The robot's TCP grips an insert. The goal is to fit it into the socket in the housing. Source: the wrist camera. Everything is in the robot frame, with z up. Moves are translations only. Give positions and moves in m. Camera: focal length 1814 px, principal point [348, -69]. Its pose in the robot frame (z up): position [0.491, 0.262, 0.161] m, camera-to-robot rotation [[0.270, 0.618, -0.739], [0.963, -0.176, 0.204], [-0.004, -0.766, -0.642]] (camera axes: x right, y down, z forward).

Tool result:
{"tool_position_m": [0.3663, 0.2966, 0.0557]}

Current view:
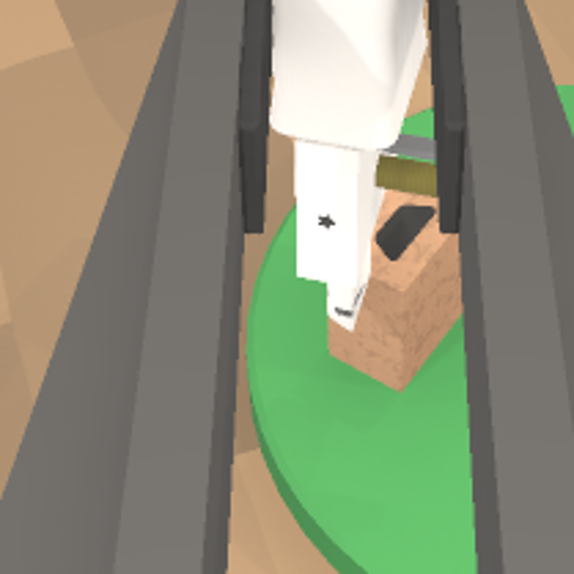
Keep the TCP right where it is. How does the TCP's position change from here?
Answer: [0.0000, 0.0000, 0.0000]
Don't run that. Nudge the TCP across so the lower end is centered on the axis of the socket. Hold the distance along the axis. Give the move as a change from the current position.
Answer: [-0.0082, 0.0085, 0.0000]
